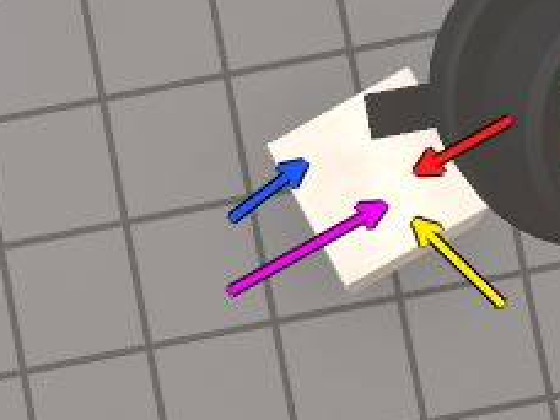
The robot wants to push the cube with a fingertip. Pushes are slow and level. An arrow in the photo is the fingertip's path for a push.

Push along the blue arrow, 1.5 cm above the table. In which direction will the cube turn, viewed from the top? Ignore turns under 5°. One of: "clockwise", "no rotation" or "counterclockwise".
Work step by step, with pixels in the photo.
The push goes from [233, 217] to [302, 164].
In the photo, it goes mostly right.
The center of mass is at [377, 187]. Projected to the push's height, it's at [377, 192].
The push's line passes above the center of mass.
Pushing right, above the center of mass, turns it clockwise.
Answer: clockwise
